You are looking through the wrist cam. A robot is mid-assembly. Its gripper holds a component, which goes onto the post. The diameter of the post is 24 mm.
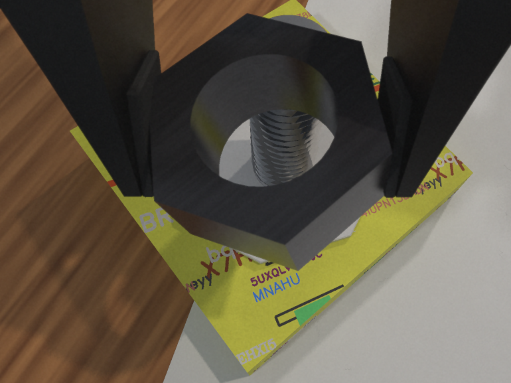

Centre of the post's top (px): [290, 48]
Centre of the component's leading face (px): [279, 163]
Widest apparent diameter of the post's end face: 85 px
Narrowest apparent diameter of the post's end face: 68 px
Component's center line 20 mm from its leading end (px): [264, 117]
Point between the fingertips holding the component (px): [271, 171]
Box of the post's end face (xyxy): [247, 15, 332, 84]
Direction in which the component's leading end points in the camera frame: [0.06, 0.42, 0.91]
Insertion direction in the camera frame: [-0.09, 0.44, 0.89]
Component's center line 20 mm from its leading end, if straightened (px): [282, 114]
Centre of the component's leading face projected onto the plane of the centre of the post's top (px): [278, 184]
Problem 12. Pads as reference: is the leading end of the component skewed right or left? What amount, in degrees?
Right, 9°
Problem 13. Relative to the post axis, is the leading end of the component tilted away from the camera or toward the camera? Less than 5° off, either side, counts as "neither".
neither
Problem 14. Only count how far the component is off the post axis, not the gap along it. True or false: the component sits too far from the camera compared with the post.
False
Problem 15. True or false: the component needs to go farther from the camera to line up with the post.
True
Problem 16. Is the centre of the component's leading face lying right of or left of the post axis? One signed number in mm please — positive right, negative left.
-1
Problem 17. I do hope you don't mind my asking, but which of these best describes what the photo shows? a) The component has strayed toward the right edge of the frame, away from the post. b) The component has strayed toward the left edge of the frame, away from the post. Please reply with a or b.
b
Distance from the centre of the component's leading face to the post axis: 38 mm
